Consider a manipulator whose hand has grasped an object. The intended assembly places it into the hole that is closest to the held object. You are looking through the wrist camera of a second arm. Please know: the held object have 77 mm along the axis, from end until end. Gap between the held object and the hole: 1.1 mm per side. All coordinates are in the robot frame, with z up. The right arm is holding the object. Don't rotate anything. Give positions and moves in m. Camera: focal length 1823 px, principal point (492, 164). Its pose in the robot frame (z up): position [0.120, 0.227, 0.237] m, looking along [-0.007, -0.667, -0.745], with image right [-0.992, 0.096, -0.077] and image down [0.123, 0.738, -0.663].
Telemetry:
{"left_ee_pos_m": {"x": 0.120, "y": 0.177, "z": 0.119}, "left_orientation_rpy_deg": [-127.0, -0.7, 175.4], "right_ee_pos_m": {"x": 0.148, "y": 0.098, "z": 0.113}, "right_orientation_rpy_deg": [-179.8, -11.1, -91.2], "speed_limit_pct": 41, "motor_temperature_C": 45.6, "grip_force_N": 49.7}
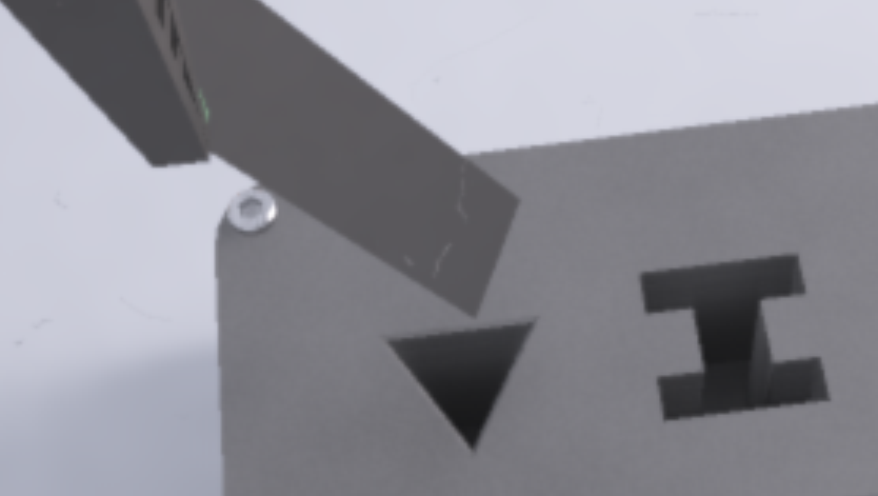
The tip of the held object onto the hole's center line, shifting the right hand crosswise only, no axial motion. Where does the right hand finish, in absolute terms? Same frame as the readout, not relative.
{"x": 0.151, "y": 0.105, "z": 0.112}
